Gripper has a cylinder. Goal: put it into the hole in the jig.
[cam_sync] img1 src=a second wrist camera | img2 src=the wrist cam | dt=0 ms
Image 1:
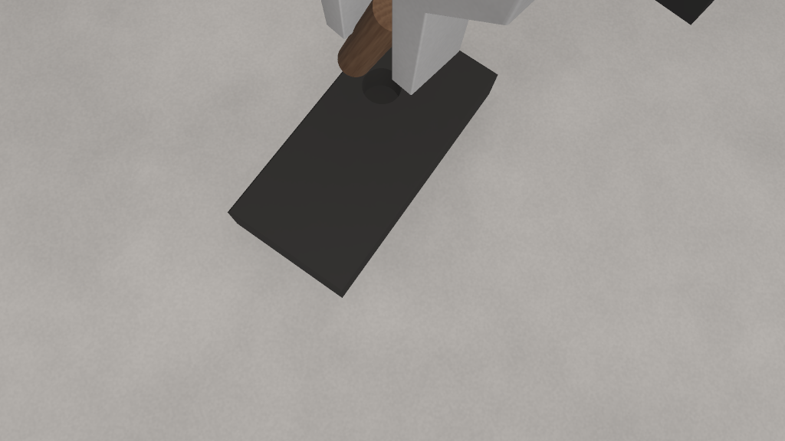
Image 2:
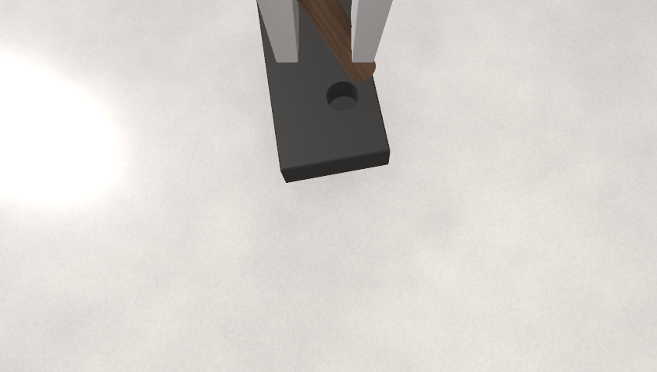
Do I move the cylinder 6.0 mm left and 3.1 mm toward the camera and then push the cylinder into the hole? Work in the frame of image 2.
No. Tilt the cylinder's top 19.9° right and 2.5° toward the camera, pivoting on its tip. Then make that move, and push it straight in.
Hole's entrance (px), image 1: x=381, y=86
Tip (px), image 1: x=354, y=59
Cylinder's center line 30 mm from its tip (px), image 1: x=389, y=16
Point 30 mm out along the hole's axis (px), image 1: x=386, y=10
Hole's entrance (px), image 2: x=342, y=95
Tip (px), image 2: x=362, y=69
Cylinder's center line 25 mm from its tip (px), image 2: x=325, y=10
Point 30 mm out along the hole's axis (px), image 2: x=336, y=30
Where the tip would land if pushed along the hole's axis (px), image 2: x=362, y=85
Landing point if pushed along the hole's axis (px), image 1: x=355, y=78
